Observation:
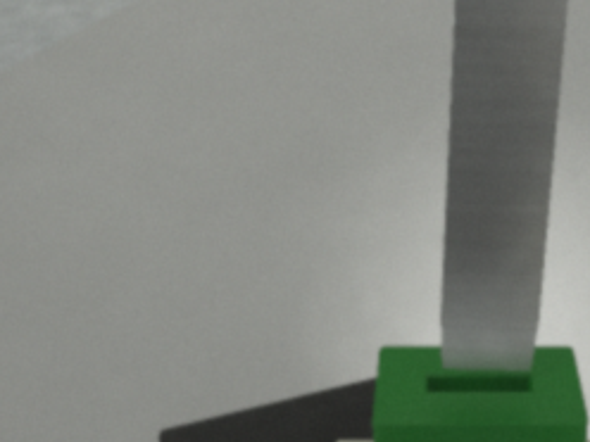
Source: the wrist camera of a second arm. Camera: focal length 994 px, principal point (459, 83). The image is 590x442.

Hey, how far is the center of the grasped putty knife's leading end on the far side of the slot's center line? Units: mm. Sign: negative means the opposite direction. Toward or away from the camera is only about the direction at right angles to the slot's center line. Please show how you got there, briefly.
Leading end at (486, 367), slot at (478, 382)
Gap along the axis ≈ 3.9 mm
Pushed straight in, it lands at (485, 391)
Its miss has a component of 8.8 px closer to the camera
Scale that way ≈ 4.74 px/mm
Offset = 8.8 / 4.74 = 1.9 mm
Answer: -1.9

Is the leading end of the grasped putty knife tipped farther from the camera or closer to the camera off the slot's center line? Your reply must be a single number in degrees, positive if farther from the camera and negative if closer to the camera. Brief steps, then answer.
Leading end at (486, 367)
30 mm back along its center line: (499, 162)
If it were straight, that would be at (491, 160)
The difference has a component of 2.2 px closer to the camera
At about 3.49 px/mm, that's 2.2 / 3.49 = 0.6 mm
Its tail end leans asin(0.6 / 30) = 1° that way, so its leading end points farther from the camera
Answer: +1

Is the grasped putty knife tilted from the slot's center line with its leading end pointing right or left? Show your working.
Leading end at (486, 367)
30 mm back along its center line: (499, 162)
If it were straight, that would be at (491, 160)
The difference has a component of 8.2 px right
At about 8.29 px/mm, that's 8.2 / 8.29 = 1.0 mm
Its tail end leans asin(1.0 / 30) = 2° that way, so its leading end points left
Answer: left
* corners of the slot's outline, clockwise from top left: (427, 375), (529, 375), (531, 390), (426, 390)
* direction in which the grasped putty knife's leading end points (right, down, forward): [-0.05, 0.93, 0.37]
